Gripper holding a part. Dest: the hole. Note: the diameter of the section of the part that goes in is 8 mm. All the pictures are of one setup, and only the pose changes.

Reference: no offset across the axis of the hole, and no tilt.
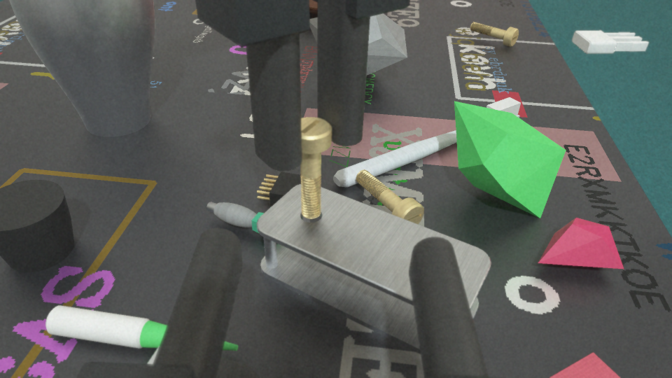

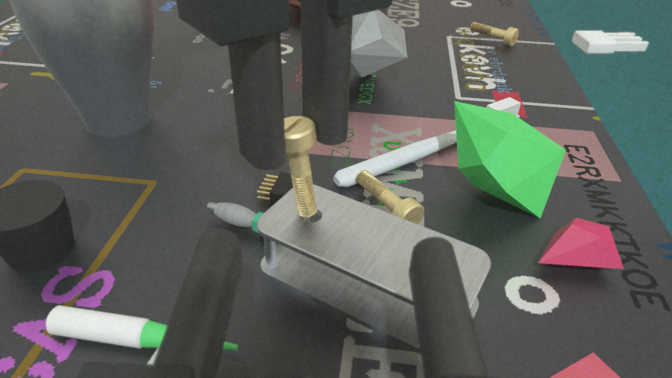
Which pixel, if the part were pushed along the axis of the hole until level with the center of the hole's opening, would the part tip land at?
[307, 214]

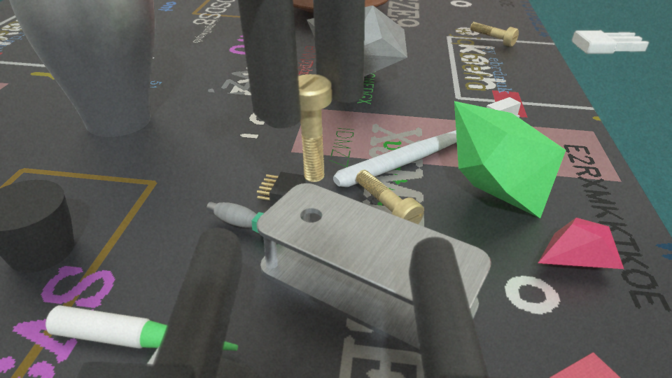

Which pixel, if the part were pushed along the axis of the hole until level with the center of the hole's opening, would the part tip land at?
[314, 207]

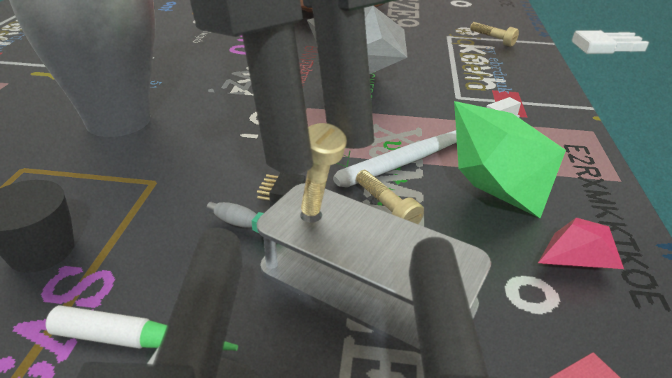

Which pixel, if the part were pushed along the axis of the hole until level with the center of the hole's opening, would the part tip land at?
[310, 212]

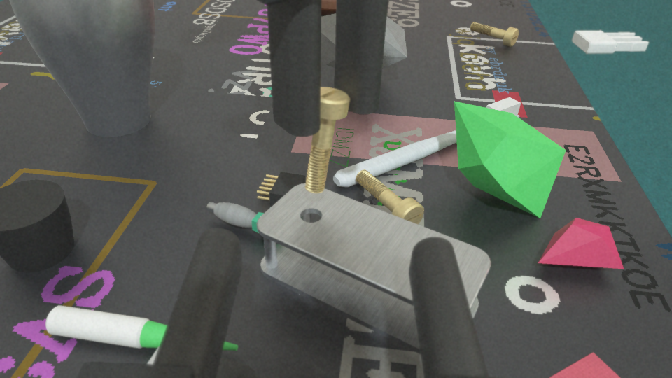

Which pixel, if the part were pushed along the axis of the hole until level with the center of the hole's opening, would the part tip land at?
[314, 208]

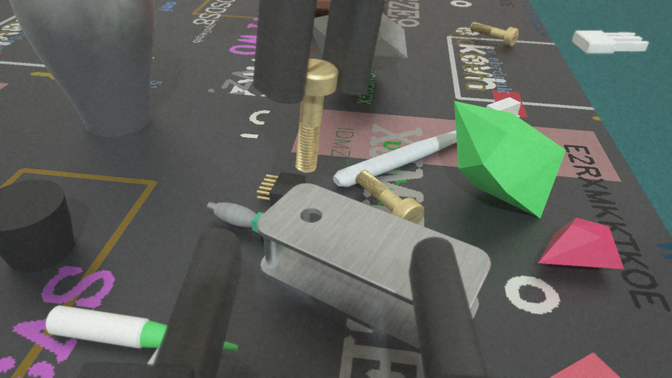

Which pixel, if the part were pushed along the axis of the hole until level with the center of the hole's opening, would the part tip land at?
[306, 214]

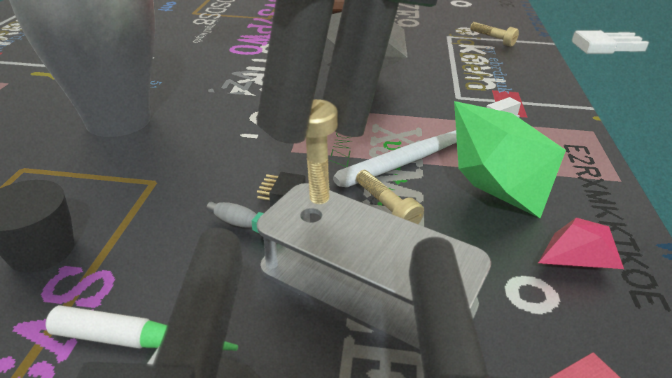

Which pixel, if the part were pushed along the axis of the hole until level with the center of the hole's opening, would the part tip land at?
[319, 215]

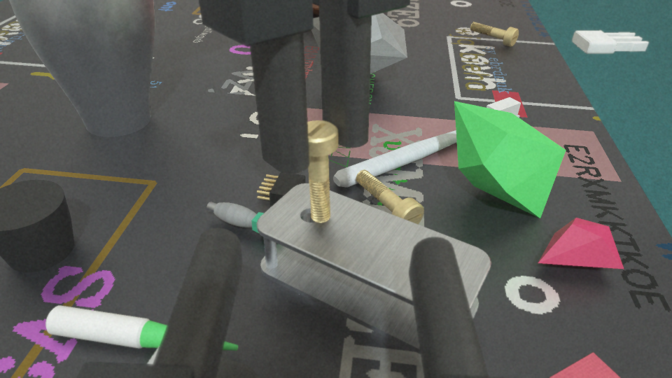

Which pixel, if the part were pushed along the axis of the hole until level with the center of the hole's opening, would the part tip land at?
[320, 217]
